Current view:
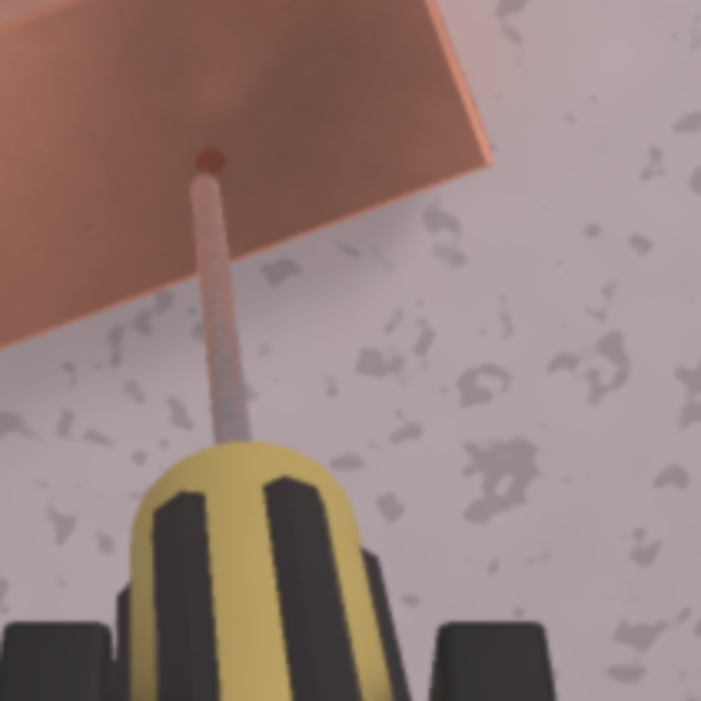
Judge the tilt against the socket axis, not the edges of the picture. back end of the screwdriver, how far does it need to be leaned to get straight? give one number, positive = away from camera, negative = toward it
+2°

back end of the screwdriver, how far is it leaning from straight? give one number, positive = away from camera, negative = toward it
-2°

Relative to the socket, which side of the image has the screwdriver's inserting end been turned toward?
Left

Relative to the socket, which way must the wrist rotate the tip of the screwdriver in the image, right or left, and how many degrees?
Right, 4 degrees

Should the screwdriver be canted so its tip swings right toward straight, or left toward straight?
Right

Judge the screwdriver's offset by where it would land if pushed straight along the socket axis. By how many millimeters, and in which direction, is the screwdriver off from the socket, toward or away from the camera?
1.0 mm toward the camera
